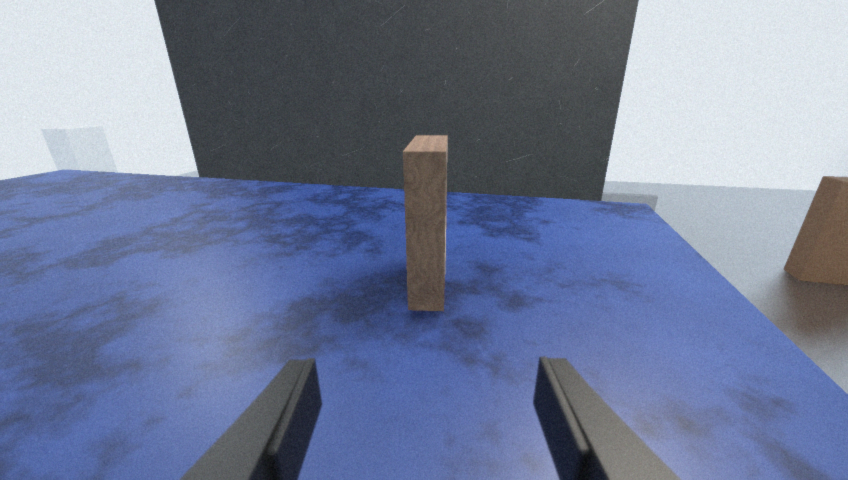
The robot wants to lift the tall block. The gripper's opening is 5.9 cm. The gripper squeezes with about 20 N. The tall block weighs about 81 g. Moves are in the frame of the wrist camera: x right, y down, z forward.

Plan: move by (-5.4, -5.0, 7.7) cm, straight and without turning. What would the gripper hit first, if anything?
Nothing
